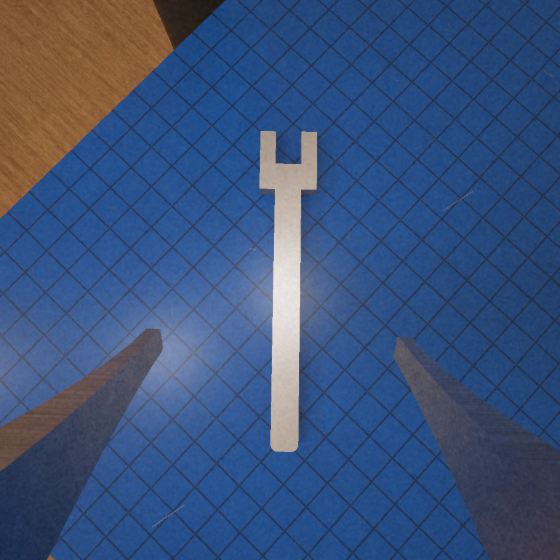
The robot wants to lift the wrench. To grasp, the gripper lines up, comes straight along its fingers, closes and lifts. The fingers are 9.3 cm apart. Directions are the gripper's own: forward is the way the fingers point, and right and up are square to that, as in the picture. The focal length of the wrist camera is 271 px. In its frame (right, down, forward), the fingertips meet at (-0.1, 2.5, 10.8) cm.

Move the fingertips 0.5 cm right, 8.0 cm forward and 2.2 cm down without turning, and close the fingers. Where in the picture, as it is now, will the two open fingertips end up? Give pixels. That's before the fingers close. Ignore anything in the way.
(220, 301) and (353, 305)

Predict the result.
It's held firmly, and lifts cleanly.

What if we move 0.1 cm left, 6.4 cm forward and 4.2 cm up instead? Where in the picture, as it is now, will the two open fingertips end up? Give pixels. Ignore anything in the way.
(197, 209) and (363, 215)

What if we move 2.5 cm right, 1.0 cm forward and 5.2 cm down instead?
(233, 416) and (418, 422)

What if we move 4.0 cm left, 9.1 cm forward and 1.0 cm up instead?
(156, 250) and (290, 255)

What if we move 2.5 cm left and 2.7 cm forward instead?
(133, 305) and (322, 311)
